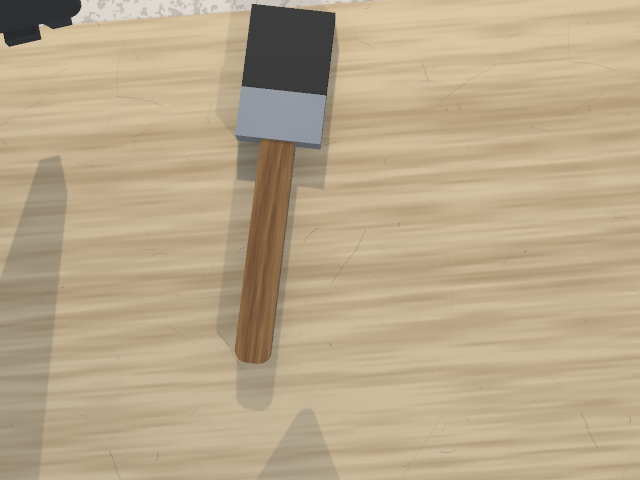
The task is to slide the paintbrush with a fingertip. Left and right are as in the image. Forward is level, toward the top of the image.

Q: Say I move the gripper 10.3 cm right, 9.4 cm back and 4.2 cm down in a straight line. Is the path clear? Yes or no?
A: No
